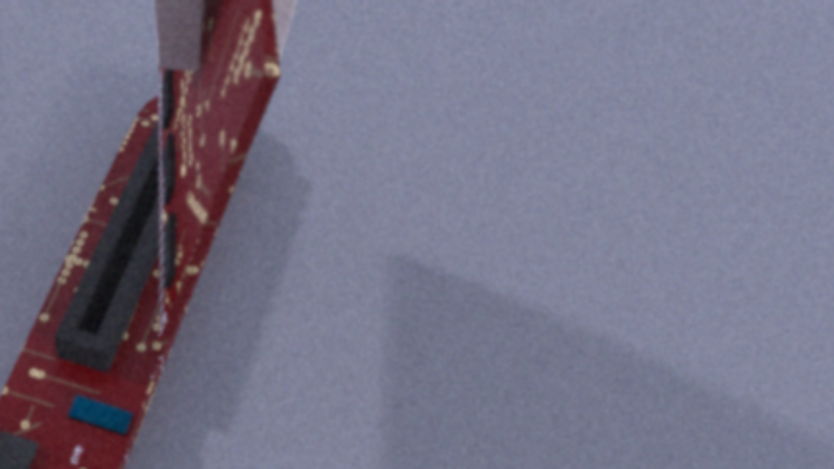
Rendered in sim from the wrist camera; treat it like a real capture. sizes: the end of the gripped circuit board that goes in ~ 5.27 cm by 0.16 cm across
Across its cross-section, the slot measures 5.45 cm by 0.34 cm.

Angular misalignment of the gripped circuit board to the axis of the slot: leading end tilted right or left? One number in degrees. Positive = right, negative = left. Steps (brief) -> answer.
Leading end at (163,191)
30 mm back along its center line: (200,71)
If it were straight, that would be at (173,53)
The difference has a component of 27.6 px right
At about 7.59 px/mm, that's 27.6 / 7.59 = 3.6 mm
Its upper end leans asin(3.6 / 30) = 7° that way, so its leading end points left
=> -7

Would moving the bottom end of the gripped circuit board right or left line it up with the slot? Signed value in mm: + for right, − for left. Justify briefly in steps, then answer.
Leading end at (163,191), slot at (142,208)
Gap along the axis ≈ 14.2 mm
Pushed straight in, it lands at (160,243)
Its miss has a component of 19.8 px right
Scale that way ≈ 5.74 px/mm
Offset = 19.8 / 5.74 = 3.4 mm
=> -3.4

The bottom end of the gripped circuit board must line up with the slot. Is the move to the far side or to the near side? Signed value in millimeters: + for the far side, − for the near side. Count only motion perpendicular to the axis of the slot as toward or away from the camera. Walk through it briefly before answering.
Leading end at (163,191), slot at (142,208)
Gap along the axis ≈ 14.2 mm
Pushed straight in, it lands at (160,243)
Its miss has a component of 34.7 px to the near side
Scale that way ≈ 4.47 px/mm
Offset = 34.7 / 4.47 = 7.8 mm
=> 7.8

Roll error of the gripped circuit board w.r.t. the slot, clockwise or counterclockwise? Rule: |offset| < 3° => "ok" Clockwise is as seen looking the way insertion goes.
Counterclockwise

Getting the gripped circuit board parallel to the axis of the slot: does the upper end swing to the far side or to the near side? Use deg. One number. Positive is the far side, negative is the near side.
6

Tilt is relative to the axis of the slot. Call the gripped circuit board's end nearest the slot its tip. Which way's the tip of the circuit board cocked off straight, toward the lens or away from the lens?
Away
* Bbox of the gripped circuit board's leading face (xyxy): [158, 72, 169, 336]
